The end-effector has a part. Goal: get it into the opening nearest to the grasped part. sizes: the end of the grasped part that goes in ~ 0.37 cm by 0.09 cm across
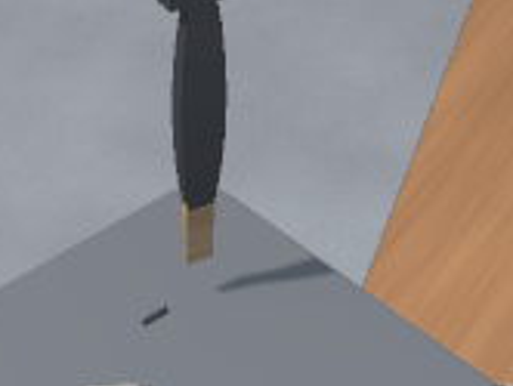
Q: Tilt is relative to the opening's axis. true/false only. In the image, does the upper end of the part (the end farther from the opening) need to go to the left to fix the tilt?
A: true
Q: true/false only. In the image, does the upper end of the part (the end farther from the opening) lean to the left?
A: false
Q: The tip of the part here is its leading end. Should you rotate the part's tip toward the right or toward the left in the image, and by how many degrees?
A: Toward the right, 6°
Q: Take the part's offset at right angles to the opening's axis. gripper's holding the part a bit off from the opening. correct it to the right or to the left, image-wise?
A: to the left
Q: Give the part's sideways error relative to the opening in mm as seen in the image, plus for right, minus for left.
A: +6 mm
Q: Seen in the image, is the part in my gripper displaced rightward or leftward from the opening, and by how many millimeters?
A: Rightward, 6 mm
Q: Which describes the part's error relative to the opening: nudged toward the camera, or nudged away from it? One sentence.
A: It's nudged away from the camera.
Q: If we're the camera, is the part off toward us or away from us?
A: away from us
